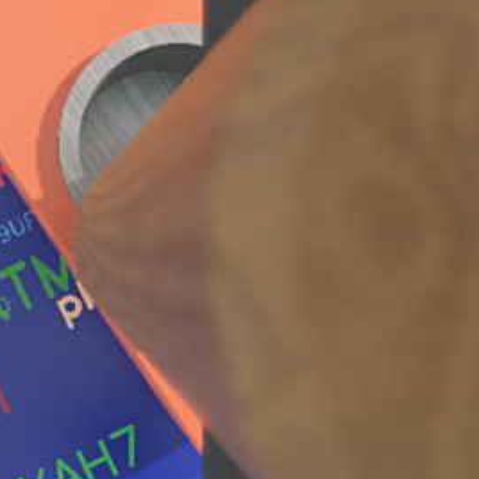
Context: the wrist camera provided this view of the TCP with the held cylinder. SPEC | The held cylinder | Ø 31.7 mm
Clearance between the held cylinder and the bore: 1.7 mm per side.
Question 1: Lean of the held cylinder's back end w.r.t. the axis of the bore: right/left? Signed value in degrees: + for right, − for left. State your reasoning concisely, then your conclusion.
Tip at (163, 240)
50 mm back along its center line: (238, 240)
If it were straight, that would be at (240, 239)
The difference has a component of 2.2 px left
At about 9.3 px/mm, that's 2.2 / 9.3 = 0.2 mm
Its back end leans asin(0.2 / 50) = 0° that way
Answer: 0
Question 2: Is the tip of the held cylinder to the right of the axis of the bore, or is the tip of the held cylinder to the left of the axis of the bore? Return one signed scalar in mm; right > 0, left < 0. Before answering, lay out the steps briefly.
Tip at (163, 240), bore at (179, 143)
Gap along the axis ≈ 1.3 mm
Pushed straight in, it lands at (162, 240)
Its miss has a component of 16.7 px left
Scale that way ≈ 5.73 px/mm
Offset = 16.7 / 5.73 = 2.9 mm
Answer: -2.9
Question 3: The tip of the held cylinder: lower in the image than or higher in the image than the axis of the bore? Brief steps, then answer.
Tip at (163, 240), bore at (179, 143)
Gap along the axis ≈ 1.3 mm
Pushed straight in, it lands at (162, 240)
Its miss has a component of 97.0 px toward the bottom of the picture
Scale that way ≈ 5.74 px/mm
Offset = 97.0 / 5.74 = 16.9 mm
Answer: lower
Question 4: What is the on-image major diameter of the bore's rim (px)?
201
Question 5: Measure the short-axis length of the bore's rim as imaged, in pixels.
199
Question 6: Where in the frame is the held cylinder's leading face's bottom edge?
(163, 320)
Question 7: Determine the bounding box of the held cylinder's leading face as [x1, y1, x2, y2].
[83, 160, 243, 320]
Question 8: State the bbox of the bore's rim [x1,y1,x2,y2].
[78, 43, 279, 243]
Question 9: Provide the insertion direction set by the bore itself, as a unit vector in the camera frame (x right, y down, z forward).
[0.00, 0.00, 1.00]
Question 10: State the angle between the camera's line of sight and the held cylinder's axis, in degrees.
9
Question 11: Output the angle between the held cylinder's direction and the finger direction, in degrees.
34
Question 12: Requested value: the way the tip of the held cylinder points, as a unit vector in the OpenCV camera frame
[0.00, 0.00, 1.00]
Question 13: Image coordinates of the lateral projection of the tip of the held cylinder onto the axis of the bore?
(180, 142)
